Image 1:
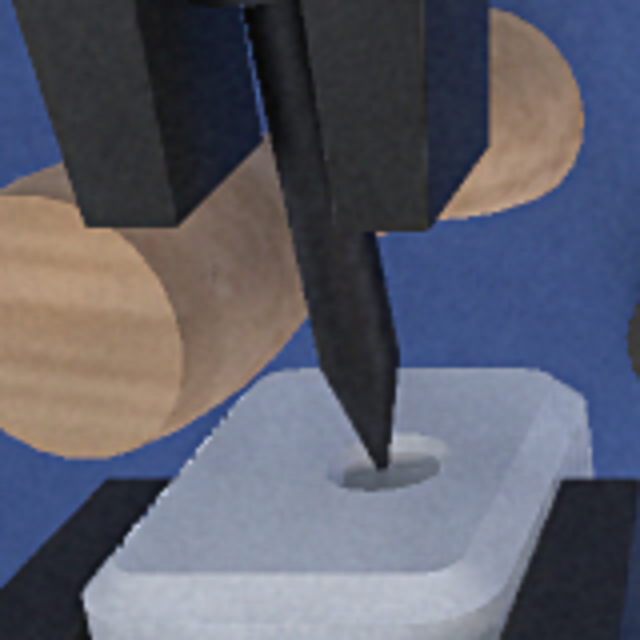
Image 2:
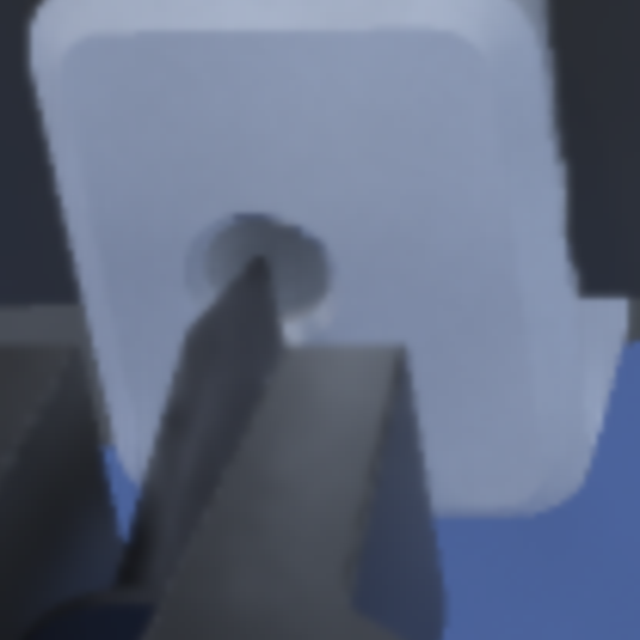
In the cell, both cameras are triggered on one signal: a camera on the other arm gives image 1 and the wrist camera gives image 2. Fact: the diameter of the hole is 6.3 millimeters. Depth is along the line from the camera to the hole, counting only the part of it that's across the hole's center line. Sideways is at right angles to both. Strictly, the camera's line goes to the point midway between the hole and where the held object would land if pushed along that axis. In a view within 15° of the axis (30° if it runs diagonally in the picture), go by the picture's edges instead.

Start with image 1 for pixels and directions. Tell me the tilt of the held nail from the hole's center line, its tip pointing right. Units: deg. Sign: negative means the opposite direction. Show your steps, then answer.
Tip at [382, 468]
20 mm back along its center line: [319, 164]
If it were straight, that would be at [334, 172]
The difference has a component of 14.2 px left
At about 17.52 px/mm, that's 14.2 / 17.52 = 0.8 mm
Its tail end leans asin(0.8 / 20) = 2° that way, so its tip points right
Answer: 2

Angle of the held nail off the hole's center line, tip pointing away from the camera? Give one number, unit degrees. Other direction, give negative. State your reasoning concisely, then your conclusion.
If it were straight, the held nail would be seen about 64° from end-on
It's seen about 70° from end-on
Its tail end leans 70 - 64 = 6° away from the camera, so its tip points towards the camera
Answer: -6

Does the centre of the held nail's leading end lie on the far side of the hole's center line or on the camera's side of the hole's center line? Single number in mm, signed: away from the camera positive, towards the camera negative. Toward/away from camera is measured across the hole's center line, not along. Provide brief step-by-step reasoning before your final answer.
Image 1: tip at [382, 468], hole at [389, 461]
Image 2: tip at [259, 261], hole at [263, 280]
Let g be the gap along the axis, d the offset away from image 1's camera, and s the offset to the right in image 1
s ≈ -0.5 mm
In image 1 it looks -0.3 mm out along the axis: 0.9 g + 0.44 d = -0.3
In image 2 it looks -0.6 mm across the axis (right is positive): 0.76 d - 0.65 s = -0.6
Solving: g = 0.3 mm, d = -1.2 mm
Answer: -1.2

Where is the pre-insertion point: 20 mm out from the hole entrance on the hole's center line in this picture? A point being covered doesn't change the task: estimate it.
[342, 168]

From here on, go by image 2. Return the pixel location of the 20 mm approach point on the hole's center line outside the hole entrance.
[154, 509]

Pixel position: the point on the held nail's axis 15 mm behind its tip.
[209, 449]

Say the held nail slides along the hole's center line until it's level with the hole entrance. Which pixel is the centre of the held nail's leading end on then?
[259, 259]

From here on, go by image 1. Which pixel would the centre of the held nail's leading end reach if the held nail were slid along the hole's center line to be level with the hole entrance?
[383, 471]

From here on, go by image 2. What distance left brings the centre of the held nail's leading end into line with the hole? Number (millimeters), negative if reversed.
-0.6

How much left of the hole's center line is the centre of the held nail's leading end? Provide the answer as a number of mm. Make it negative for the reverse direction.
0.6
